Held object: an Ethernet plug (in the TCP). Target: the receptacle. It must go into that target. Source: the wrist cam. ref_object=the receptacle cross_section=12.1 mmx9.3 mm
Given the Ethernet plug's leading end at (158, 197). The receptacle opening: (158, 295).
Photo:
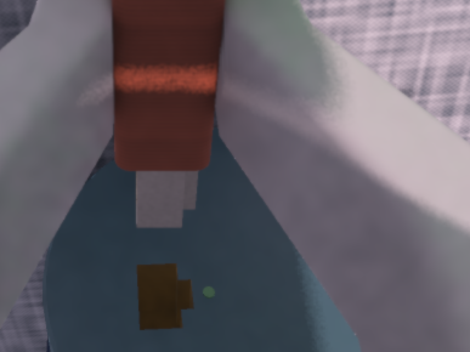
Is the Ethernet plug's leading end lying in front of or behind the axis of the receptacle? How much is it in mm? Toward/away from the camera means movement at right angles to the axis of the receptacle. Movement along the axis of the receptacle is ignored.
Behind, 2.3 mm

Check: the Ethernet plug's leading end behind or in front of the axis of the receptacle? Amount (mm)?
Behind, 2.3 mm

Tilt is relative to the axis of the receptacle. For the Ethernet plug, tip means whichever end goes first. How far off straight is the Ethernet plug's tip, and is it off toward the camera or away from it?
1.8°, toward the camera

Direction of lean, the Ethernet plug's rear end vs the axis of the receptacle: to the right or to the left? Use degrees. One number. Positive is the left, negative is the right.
-1.2

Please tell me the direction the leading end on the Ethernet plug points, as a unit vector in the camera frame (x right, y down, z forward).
[0.00, 0.80, 0.59]

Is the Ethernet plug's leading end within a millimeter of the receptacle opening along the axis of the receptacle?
No

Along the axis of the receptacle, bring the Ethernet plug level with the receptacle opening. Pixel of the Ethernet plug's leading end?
(157, 282)

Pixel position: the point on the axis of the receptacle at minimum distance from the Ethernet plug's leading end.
(159, 210)
